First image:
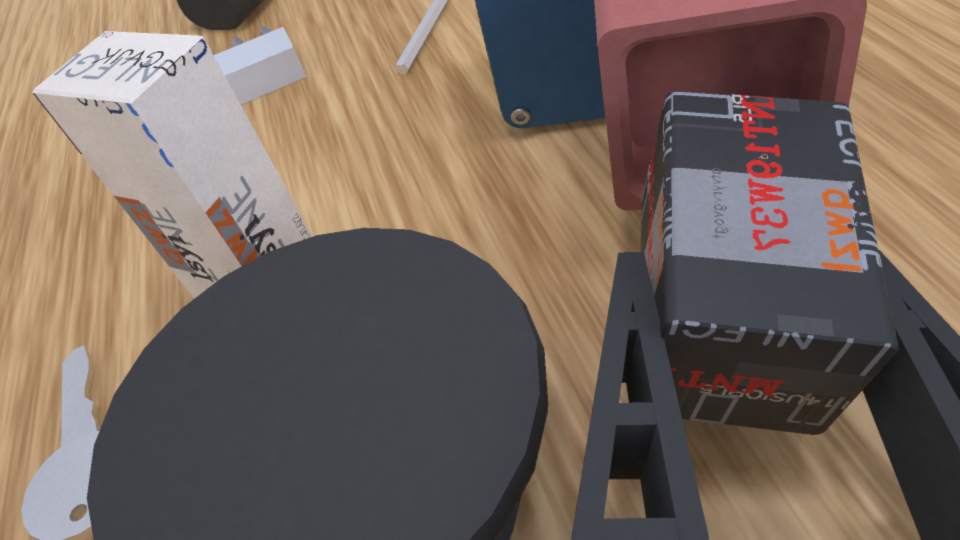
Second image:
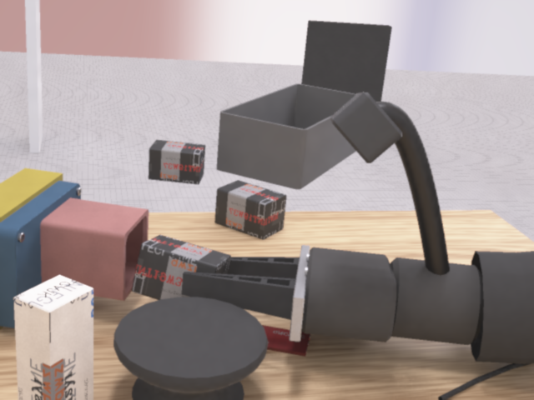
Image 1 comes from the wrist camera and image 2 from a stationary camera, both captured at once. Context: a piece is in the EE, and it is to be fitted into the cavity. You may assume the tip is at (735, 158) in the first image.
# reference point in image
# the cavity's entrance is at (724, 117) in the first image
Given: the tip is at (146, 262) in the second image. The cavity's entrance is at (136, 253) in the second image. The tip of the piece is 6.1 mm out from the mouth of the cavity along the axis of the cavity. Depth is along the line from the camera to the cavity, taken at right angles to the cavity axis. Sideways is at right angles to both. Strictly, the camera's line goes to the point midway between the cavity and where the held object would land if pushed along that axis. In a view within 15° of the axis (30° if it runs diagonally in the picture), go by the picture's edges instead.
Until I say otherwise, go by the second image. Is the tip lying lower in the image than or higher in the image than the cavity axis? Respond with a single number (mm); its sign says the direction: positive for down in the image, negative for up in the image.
4.3

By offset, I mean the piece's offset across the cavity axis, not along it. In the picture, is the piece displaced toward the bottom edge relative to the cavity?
Yes

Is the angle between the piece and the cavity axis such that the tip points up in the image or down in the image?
up

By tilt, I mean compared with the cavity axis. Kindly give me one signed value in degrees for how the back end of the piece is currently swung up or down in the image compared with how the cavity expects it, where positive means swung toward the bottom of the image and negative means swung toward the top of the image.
+7°

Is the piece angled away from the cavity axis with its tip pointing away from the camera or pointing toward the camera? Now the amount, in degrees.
3° away

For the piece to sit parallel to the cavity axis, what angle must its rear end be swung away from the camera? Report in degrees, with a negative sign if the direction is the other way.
3

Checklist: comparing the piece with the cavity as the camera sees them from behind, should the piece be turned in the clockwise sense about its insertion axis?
No

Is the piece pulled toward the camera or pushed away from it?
pushed

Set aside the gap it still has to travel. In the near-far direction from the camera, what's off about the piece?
It's too far from the camera.
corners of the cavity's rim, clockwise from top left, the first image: (624, 51), (836, 19), (811, 175), (636, 194)
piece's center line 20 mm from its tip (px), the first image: (741, 238)
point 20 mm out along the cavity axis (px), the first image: (741, 185)
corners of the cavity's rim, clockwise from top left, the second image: (146, 217), (144, 267), (125, 292), (126, 238)
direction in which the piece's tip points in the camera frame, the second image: [-0.95, -0.26, 0.18]
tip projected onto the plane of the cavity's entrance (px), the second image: (136, 260)
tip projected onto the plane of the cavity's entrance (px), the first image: (730, 138)

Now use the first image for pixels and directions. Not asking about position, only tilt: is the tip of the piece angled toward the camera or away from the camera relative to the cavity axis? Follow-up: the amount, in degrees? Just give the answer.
4° toward

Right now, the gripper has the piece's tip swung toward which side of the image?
Right

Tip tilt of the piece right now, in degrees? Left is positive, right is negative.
-7°
